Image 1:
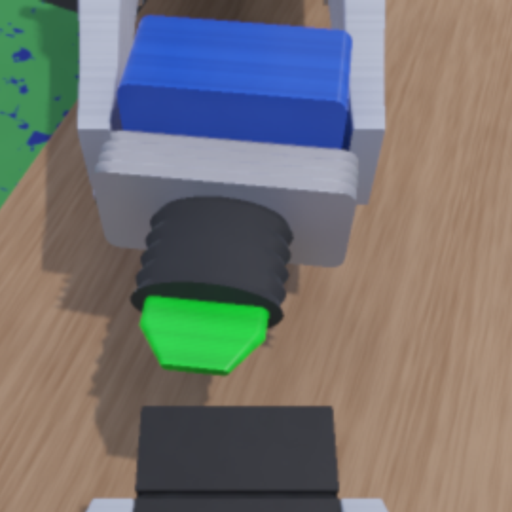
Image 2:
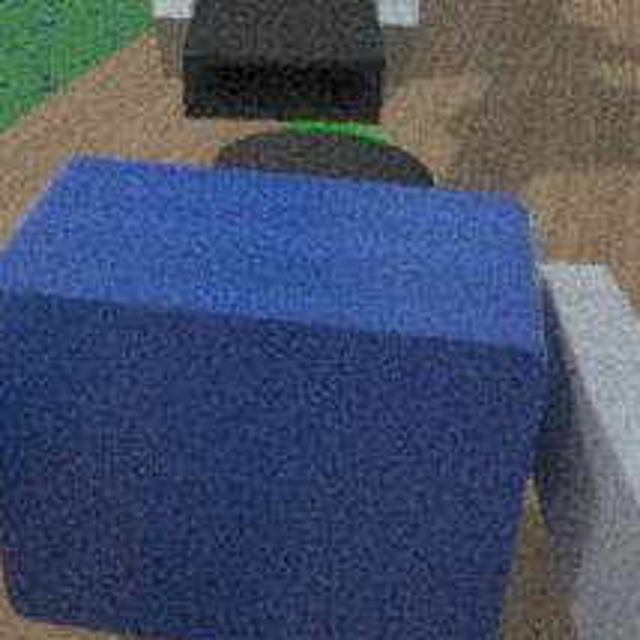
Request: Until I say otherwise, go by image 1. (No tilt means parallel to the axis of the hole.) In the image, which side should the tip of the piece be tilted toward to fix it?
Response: Right
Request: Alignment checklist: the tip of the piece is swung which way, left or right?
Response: left
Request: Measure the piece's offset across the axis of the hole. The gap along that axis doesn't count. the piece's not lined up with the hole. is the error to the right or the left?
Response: to the left
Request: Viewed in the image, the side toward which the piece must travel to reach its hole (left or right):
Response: Right
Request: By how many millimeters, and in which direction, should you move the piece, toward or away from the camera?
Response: 1.7 mm toward the camera
